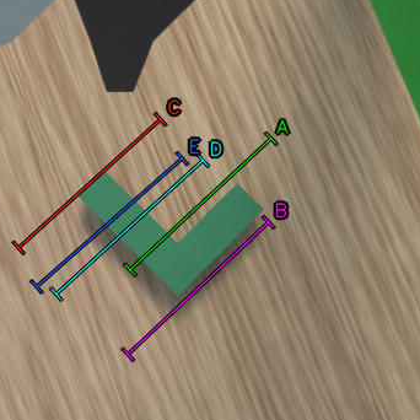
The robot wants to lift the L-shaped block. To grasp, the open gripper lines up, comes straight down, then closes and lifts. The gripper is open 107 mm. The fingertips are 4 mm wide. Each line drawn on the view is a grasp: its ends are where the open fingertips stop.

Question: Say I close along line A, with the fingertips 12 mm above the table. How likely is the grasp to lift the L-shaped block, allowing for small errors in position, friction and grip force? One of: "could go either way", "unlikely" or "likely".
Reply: likely
